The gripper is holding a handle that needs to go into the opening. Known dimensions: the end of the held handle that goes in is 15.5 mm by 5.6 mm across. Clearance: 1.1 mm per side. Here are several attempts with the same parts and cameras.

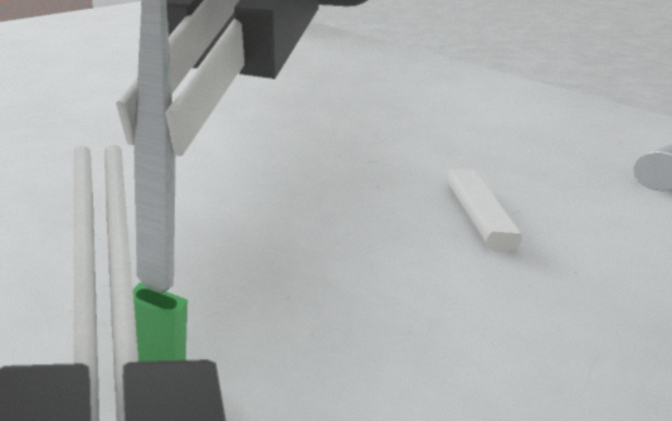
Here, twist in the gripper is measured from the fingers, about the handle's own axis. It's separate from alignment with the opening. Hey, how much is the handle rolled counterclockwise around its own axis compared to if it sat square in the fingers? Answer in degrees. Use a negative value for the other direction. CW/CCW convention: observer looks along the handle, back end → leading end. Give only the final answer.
0

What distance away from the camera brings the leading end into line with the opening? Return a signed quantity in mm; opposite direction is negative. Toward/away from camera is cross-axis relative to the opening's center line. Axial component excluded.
0.1
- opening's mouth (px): (156, 298)
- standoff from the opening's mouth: 5.6 mm

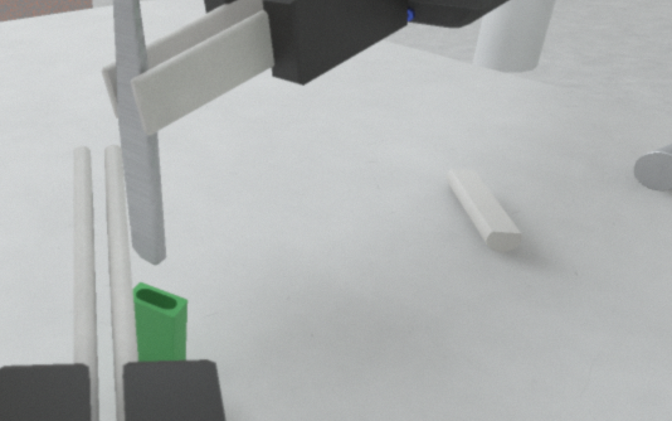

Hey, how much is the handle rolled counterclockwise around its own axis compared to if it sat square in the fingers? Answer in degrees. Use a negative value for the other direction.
14

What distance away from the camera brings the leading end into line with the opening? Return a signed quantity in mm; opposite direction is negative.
-2.9
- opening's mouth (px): (156, 298)
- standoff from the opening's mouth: 17.1 mm

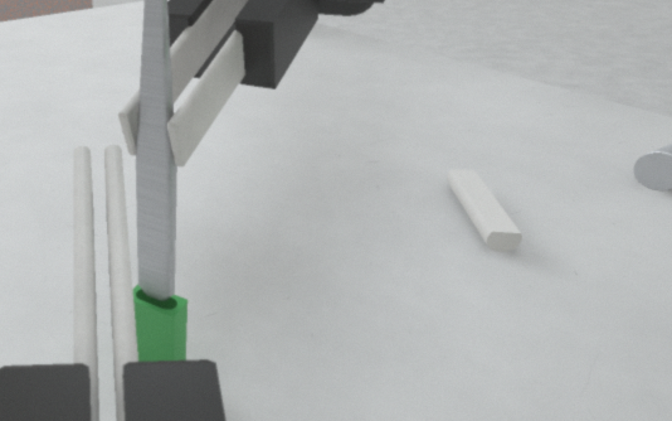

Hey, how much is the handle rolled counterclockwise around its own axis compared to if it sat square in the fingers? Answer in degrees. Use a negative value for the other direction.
0

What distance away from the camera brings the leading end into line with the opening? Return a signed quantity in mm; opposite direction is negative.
0.0
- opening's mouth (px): (156, 298)
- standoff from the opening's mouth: 1.6 mm

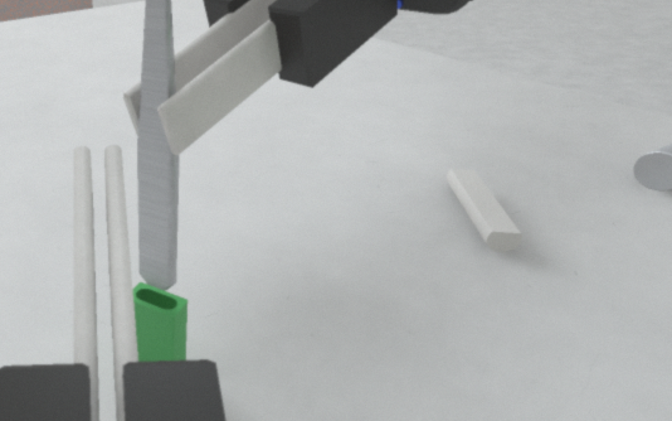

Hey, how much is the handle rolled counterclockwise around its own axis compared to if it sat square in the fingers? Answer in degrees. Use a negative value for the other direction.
19

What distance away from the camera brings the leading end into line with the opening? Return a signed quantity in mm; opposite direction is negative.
0.6
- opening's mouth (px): (156, 298)
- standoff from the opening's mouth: 7.3 mm
